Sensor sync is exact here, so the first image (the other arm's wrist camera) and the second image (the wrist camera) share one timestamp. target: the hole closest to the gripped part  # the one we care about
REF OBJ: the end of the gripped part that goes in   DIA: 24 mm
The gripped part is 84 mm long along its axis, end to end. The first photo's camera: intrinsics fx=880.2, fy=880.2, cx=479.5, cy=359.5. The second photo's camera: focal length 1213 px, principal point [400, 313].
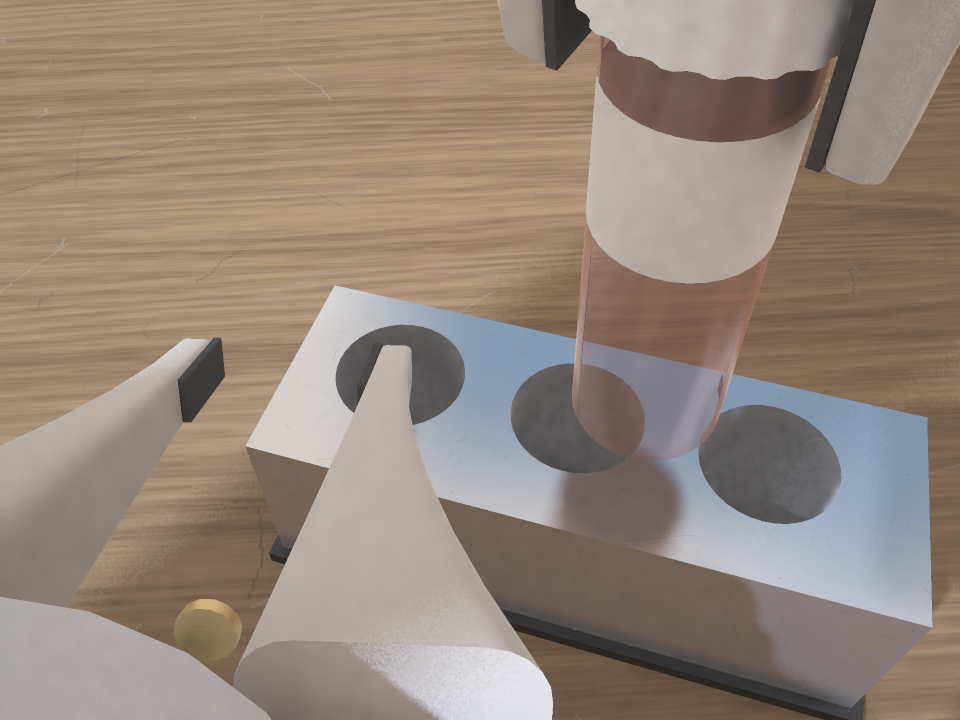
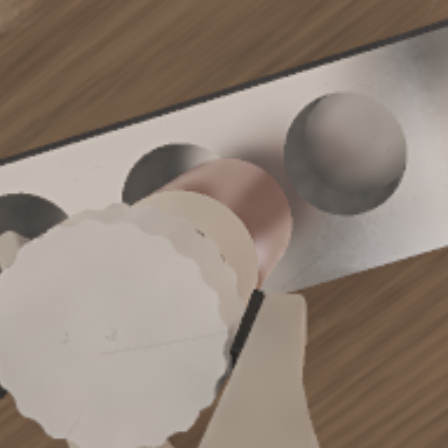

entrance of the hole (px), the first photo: [577, 415]
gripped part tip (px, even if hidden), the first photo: [644, 401]
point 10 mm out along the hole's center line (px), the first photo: [582, 382]
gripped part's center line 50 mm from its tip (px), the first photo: [690, 162]
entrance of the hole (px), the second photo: [182, 204]
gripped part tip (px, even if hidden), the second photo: [229, 220]
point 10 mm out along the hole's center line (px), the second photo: [172, 210]
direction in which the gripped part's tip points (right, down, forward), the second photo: [0.04, -0.25, 0.97]
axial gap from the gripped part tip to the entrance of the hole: 14.8 mm
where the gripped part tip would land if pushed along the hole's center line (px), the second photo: [241, 210]
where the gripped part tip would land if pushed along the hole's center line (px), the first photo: [632, 450]

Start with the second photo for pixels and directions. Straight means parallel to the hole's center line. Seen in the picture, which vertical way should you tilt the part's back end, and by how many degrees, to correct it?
Up, 2°

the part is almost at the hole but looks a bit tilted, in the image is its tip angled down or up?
its tip is angled up.

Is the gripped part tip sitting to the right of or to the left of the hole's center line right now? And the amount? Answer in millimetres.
right, 12.0 mm

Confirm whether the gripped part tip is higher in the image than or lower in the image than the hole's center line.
lower

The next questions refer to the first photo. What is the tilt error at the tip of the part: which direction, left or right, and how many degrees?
Right, 2°

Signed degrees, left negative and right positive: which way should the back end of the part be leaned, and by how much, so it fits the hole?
+2°

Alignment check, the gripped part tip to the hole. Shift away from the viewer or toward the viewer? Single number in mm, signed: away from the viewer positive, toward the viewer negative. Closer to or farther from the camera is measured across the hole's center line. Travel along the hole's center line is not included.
5.2

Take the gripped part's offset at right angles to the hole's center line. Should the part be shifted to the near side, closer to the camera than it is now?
No
